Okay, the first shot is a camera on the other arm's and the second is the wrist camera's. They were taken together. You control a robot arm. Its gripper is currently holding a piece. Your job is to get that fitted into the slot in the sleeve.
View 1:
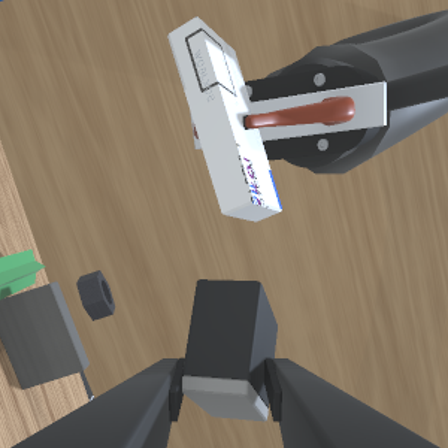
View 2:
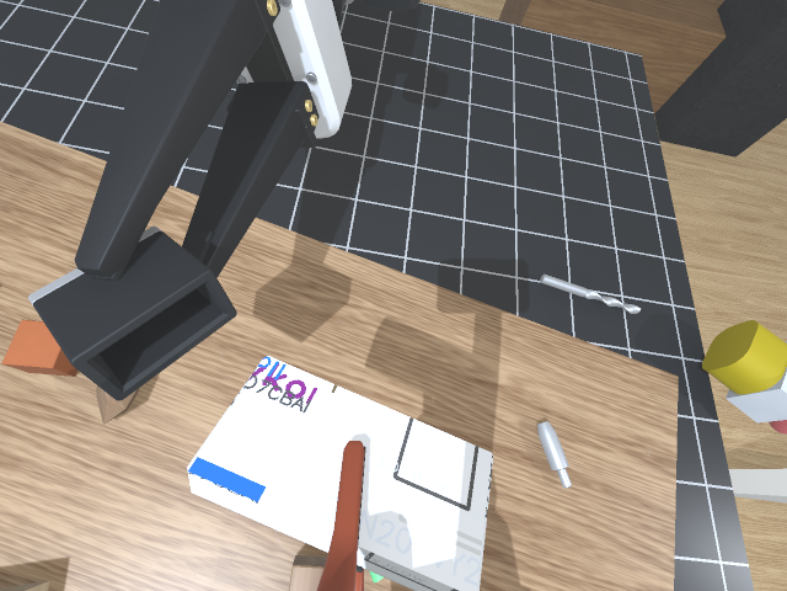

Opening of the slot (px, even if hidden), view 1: [240, 304]
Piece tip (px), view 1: [254, 213]
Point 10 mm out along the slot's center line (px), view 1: [244, 277]
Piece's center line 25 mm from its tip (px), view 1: [233, 145]
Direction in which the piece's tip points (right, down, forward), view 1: [0.30, 0.95, 0.05]
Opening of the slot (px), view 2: [166, 335]
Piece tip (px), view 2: [229, 417]
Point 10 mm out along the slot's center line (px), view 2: [183, 354]
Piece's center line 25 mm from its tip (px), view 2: [328, 460]
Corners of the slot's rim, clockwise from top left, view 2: [92, 361], [206, 284], [225, 314], [124, 388]
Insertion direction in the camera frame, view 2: [-0.74, -0.44, 0.50]
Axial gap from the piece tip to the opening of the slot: 35.6 mm
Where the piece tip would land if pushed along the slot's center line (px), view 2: [159, 340]
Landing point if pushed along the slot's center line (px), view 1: [242, 307]
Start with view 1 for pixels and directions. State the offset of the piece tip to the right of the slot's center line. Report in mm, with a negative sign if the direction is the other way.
0.6
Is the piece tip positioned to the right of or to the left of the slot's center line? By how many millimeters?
0.6 mm right
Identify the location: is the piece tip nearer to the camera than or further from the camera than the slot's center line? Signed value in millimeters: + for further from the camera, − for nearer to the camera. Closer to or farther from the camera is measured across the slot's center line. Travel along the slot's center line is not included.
2.1
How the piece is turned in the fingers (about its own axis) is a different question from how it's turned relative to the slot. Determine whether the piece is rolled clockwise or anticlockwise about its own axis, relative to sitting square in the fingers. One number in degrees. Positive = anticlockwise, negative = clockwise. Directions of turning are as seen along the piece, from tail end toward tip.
0
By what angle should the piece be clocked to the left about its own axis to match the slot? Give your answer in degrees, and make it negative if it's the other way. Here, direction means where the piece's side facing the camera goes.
-13
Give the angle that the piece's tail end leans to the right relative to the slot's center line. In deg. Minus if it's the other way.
-25
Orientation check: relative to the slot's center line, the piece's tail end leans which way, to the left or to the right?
Left
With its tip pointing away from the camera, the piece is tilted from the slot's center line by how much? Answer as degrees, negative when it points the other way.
17
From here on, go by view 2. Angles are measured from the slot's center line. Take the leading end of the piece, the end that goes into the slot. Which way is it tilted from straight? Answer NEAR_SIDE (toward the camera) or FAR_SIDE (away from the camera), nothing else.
NEAR_SIDE
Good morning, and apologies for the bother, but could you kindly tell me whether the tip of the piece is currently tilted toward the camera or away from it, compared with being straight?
Toward
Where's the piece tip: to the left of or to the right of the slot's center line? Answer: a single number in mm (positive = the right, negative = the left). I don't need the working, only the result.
-2.1
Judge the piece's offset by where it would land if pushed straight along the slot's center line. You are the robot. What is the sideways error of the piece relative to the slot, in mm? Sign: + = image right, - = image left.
-2.1 mm
